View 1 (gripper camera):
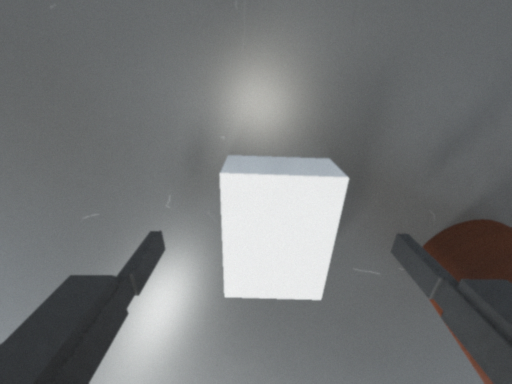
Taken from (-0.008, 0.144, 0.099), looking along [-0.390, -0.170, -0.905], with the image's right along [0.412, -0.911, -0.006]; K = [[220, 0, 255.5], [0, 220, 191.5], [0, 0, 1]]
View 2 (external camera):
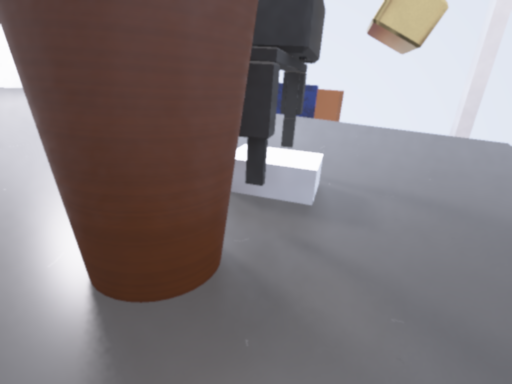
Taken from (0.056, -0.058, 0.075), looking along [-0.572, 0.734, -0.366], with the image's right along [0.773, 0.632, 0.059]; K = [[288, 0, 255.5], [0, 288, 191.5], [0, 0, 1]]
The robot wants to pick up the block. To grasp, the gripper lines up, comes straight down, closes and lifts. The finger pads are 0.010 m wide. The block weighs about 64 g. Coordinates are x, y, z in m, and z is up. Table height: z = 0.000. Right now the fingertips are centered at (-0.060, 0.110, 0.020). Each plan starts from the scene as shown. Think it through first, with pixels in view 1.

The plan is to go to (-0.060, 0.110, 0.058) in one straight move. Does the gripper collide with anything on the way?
Path of the gripper's tip: (278, 241) to (289, 323)
Height above the table: 0.020 m to 0.058 m
Nothing is in the way.
Answer: No

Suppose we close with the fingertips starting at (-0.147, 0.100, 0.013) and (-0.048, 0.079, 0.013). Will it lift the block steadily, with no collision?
Open fingertips: (229, 342) and (346, 236)
Their height above the table: 0.013 m
Way in: clear.
The fingers overlap it by 0.010 m from their tips.
They only catch its edge, so the first finger pushes it aside.
Answer: No

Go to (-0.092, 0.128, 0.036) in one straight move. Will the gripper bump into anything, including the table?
Path of the gripper's tip: (278, 241) to (209, 307)
Height above the table: 0.020 m to 0.036 m
Nothing is in the way.
Answer: No
